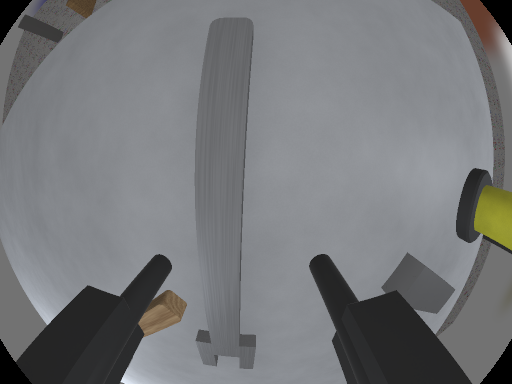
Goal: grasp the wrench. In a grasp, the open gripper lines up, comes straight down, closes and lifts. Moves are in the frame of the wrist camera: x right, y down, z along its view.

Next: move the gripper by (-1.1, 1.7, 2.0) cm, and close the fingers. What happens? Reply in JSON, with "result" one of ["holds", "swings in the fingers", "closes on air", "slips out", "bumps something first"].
{"result": "holds"}
